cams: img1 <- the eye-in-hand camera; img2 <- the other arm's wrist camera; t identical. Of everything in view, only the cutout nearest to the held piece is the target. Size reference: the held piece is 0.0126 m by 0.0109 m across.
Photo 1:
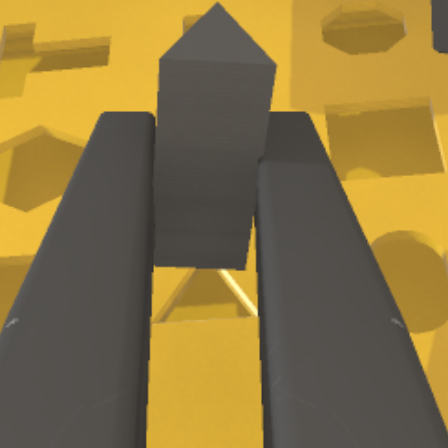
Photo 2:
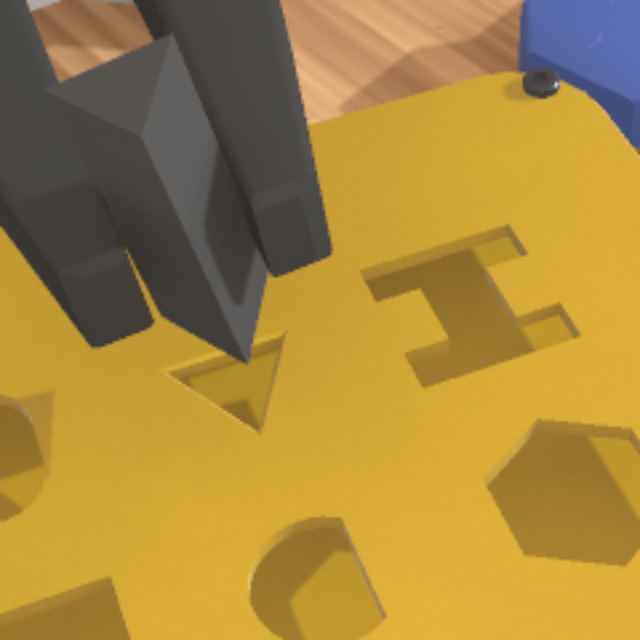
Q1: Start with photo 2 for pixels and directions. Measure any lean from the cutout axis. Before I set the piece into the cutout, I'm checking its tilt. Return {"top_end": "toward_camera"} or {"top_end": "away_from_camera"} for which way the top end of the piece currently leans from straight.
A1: {"top_end": "toward_camera"}

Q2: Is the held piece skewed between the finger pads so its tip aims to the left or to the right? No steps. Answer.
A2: right

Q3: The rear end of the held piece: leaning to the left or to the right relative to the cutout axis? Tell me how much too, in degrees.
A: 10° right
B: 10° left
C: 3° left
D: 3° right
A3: B

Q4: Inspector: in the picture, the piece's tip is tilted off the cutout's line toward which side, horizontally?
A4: Right
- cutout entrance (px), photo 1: [206, 294]
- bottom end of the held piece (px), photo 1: [197, 246]
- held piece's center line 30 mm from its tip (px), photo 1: [214, 72]
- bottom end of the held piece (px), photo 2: [226, 316]
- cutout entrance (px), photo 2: [235, 376]
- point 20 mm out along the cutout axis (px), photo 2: [215, 250]
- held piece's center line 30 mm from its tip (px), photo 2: [134, 120]
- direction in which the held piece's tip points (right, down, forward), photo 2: [0.22, 0.61, 0.76]
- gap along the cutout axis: 10 mm
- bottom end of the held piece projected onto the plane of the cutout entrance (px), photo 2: [235, 377]
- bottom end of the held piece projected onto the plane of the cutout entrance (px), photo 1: [206, 293]

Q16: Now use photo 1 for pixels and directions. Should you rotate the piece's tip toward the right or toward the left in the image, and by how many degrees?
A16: Toward the right, 11°

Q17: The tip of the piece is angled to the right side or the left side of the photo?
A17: It is angled to the left side.
